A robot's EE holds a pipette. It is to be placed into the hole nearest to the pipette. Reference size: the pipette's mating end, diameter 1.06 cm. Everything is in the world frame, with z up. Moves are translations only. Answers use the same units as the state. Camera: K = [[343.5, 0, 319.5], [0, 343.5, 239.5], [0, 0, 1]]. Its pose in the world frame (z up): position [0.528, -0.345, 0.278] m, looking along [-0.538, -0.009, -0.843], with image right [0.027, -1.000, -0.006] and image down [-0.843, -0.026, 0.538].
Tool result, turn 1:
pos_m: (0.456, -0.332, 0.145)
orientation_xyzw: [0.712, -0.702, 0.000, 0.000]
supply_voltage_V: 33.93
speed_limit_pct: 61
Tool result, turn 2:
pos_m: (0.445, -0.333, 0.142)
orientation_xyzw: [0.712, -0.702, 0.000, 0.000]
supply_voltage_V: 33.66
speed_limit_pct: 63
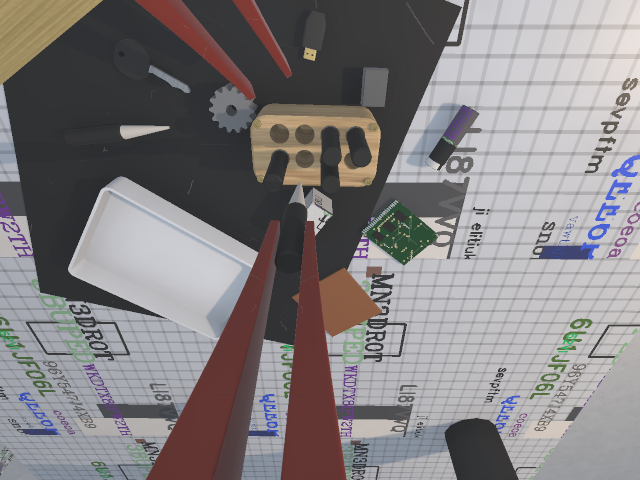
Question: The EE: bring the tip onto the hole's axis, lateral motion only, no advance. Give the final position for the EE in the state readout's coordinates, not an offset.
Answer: (0.445, -0.334, 0.142)
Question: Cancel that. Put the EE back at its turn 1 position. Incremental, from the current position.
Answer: (0.011, 0.001, 0.003)
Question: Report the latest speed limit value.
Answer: 63%
